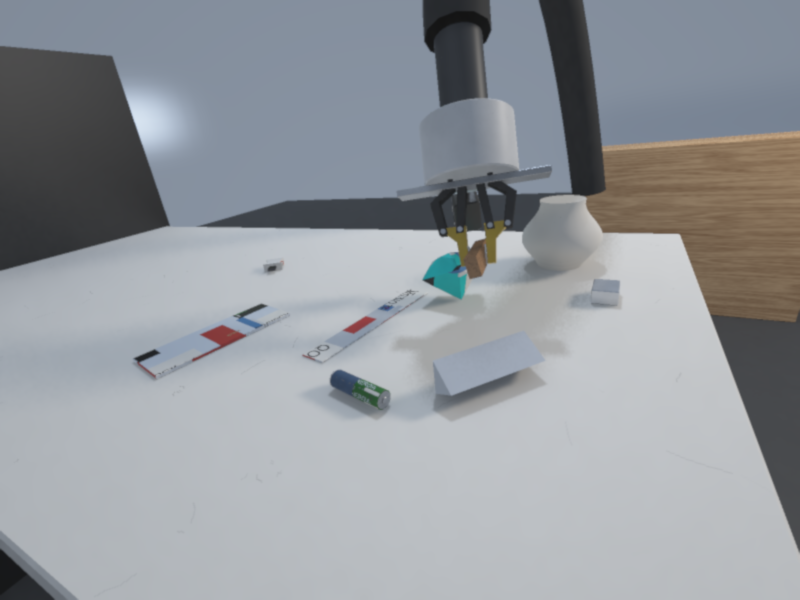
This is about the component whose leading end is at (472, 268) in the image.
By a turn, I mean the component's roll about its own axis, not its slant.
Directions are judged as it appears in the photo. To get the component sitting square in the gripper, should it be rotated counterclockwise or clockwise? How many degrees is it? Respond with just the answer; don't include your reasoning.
Clockwise, 10°

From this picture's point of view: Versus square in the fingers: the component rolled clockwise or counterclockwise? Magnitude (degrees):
Counterclockwise, 10°

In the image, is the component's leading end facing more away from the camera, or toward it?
Toward

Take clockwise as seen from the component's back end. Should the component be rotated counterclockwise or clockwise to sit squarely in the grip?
Counterclockwise

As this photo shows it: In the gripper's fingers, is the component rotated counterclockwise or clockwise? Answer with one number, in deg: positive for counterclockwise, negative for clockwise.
+10
